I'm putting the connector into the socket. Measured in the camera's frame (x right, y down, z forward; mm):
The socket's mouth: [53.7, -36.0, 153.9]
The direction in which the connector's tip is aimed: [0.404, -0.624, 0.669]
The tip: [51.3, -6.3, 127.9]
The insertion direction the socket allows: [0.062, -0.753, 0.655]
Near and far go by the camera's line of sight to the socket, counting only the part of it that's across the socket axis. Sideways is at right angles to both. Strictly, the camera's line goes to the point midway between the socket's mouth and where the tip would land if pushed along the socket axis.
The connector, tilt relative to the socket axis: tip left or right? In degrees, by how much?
Right, 16 degrees

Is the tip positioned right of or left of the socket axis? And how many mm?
0 mm

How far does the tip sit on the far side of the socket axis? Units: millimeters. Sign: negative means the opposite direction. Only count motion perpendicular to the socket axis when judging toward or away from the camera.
0

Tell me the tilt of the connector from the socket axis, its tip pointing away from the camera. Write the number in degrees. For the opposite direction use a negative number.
+14
